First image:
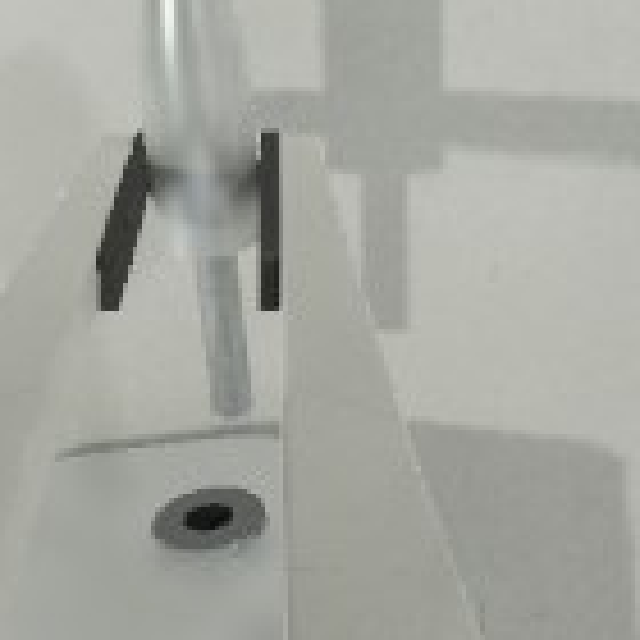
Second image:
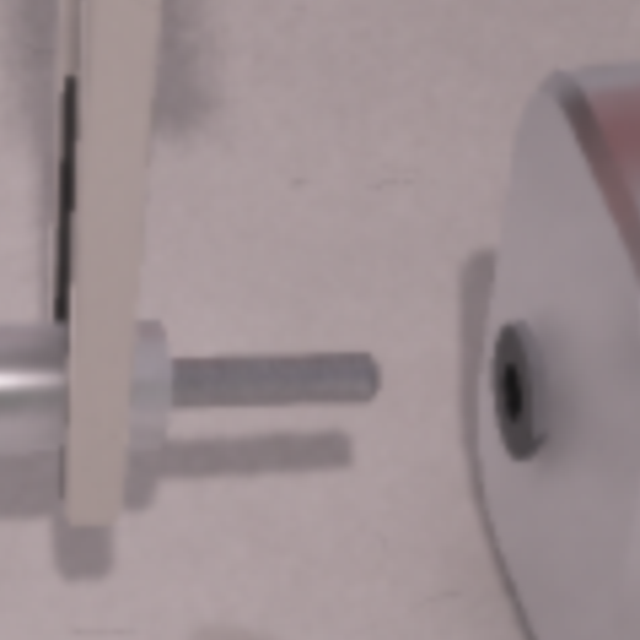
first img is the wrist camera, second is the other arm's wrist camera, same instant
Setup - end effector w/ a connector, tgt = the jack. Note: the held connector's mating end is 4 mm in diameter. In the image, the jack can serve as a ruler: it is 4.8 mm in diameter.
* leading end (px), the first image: x=233, y=409
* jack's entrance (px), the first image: x=208, y=517
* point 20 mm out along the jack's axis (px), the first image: x=179, y=318
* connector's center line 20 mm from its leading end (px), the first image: x=209, y=213
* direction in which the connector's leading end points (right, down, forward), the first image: [0.10, 0.96, 0.25]
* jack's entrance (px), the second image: x=512, y=392
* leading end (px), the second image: x=374, y=377
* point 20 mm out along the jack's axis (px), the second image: x=270, y=423
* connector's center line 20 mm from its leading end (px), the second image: x=133, y=384
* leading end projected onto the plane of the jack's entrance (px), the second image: x=500, y=361
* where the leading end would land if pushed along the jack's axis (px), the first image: x=248, y=513
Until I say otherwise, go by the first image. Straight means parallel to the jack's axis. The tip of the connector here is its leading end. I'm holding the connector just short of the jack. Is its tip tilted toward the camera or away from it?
Away from the camera.
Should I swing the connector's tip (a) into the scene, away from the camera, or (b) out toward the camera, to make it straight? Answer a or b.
b
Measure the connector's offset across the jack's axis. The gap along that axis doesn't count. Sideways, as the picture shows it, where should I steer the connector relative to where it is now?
Further left
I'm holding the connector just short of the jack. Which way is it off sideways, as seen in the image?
Right.
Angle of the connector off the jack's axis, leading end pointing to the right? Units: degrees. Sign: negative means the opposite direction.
-1.0
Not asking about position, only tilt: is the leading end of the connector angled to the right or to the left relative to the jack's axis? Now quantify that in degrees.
1.0 deg left
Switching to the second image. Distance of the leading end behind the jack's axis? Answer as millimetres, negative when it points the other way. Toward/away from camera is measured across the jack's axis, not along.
2.8
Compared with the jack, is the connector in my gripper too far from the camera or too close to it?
It's too far from the camera.
